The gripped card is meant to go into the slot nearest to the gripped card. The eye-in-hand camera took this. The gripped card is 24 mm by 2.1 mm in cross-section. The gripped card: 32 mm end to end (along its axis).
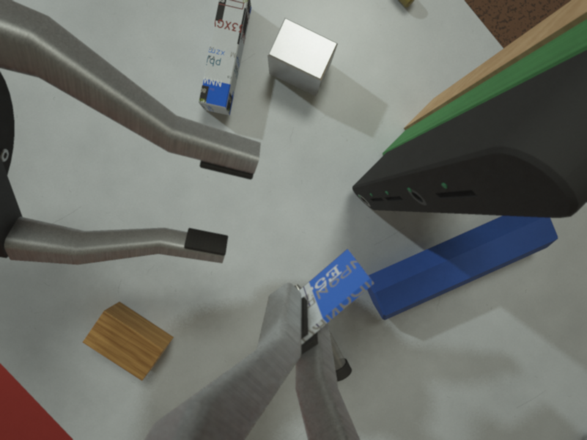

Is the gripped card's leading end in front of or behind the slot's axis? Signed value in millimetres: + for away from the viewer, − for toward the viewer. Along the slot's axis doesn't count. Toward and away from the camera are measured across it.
+1

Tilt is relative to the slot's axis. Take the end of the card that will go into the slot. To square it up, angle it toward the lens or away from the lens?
Away from the lens
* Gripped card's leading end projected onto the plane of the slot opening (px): (440, 183)
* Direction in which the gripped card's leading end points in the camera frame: [0.75, -0.66, -0.09]
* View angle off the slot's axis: 71°
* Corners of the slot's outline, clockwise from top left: (434, 193), (471, 190), (478, 196), (440, 198)
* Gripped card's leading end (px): (359, 264)

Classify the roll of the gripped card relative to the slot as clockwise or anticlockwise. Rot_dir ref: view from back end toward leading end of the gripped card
Clockwise
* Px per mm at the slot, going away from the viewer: 1.1
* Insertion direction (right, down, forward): [0.71, -0.71, 0.00]
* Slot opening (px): (454, 194)
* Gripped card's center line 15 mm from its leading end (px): (323, 295)
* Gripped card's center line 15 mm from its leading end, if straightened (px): (325, 298)

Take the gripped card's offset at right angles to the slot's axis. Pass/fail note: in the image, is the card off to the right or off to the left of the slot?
Off to the left

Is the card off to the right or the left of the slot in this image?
The left
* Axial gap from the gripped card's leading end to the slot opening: 35 mm
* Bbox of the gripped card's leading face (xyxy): [347, 248, 374, 283]
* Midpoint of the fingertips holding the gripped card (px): (298, 310)
